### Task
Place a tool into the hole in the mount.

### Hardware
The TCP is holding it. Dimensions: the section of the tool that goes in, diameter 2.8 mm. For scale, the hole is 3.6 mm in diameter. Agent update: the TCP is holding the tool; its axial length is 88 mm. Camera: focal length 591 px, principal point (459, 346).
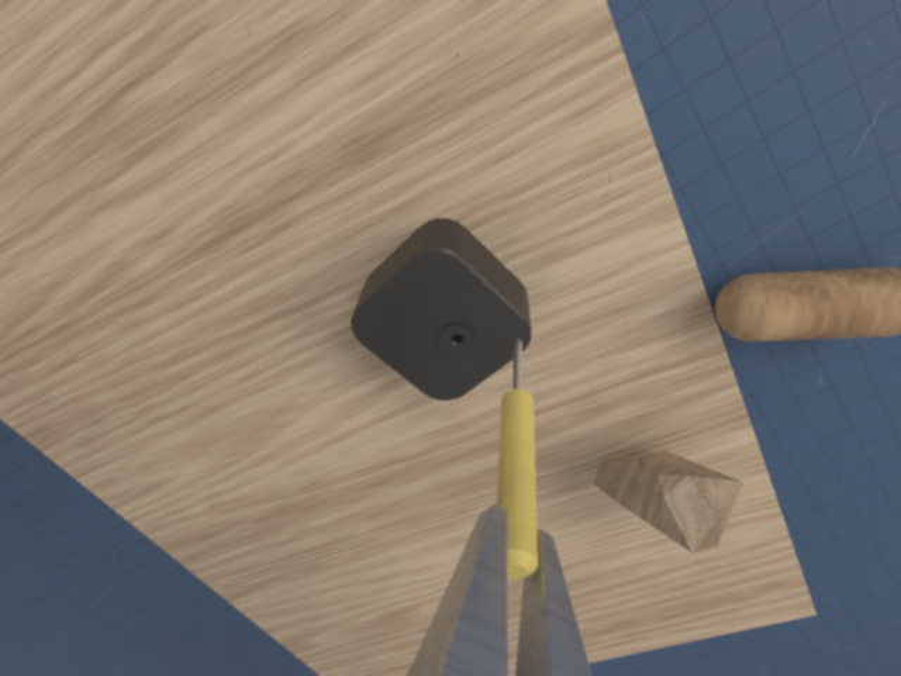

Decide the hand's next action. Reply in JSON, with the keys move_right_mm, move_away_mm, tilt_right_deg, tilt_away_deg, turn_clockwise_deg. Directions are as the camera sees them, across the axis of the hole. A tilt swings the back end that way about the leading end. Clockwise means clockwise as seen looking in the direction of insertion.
{"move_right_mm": -19.9, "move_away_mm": 2.7, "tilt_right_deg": 2, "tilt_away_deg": 2, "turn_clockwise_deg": 0}
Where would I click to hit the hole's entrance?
(457, 339)
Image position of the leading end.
(518, 337)
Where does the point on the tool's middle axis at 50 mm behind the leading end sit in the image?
(516, 442)
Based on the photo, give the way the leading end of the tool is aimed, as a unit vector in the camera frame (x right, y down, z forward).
[0.09, -0.54, 0.84]
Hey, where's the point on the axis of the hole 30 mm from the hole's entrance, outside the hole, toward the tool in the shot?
(451, 397)
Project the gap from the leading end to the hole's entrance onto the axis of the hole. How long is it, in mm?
2 mm
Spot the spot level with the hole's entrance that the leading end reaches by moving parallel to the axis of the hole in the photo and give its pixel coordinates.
(517, 333)
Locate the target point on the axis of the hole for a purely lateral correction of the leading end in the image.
(456, 343)
